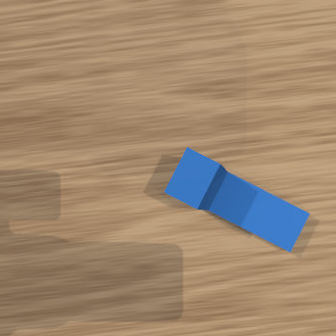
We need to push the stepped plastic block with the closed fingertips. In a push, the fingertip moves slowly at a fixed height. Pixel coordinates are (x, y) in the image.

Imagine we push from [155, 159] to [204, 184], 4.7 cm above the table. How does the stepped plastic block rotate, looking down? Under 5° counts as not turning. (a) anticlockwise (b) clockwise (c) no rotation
c
